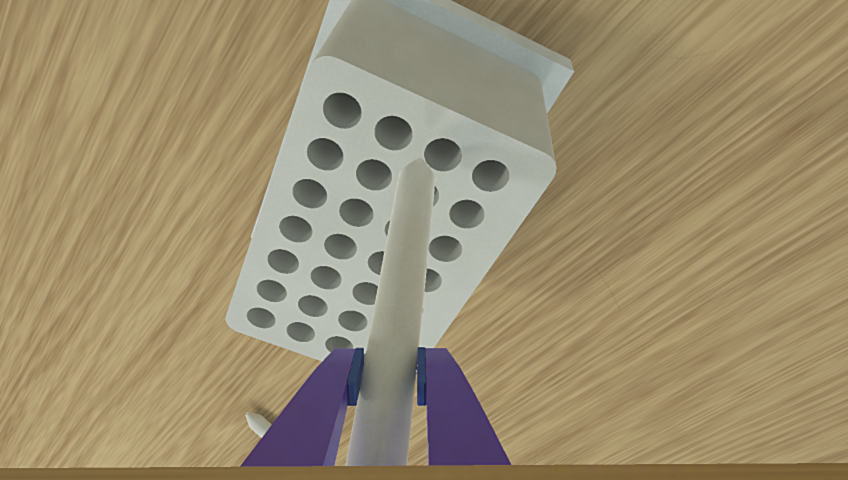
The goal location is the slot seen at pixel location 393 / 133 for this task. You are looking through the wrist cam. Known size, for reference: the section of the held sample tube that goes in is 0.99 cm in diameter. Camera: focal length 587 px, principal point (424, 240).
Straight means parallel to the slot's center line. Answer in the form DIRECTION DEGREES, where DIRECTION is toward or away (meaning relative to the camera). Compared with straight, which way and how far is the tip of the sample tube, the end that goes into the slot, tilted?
toward 2.4
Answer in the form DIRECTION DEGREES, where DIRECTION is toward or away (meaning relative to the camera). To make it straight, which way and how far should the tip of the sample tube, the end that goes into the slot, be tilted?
away 2.4
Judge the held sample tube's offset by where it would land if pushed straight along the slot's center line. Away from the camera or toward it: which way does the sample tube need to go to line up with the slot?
toward
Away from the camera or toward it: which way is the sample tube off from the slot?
away
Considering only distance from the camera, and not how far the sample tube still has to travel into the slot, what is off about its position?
It is too far from the camera
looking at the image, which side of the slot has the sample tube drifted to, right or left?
right
